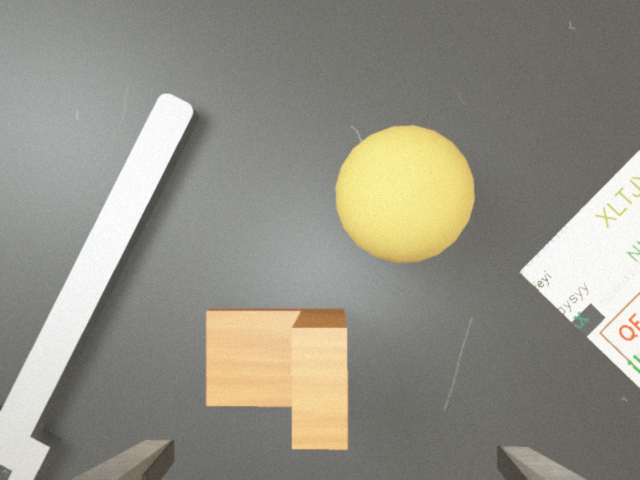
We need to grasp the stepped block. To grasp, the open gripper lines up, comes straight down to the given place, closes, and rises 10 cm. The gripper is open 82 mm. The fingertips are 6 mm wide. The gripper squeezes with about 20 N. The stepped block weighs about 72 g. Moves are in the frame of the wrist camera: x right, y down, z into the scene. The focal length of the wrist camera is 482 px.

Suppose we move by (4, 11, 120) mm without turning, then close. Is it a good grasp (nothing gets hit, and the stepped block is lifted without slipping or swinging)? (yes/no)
yes

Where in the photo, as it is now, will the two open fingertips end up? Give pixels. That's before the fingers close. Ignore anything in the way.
(254, 369) and (417, 371)

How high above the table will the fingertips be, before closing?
37 mm

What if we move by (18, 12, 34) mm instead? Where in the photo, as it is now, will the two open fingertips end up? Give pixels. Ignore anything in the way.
(261, 440) and (514, 445)

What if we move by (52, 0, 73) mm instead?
(355, 373) and (559, 375)
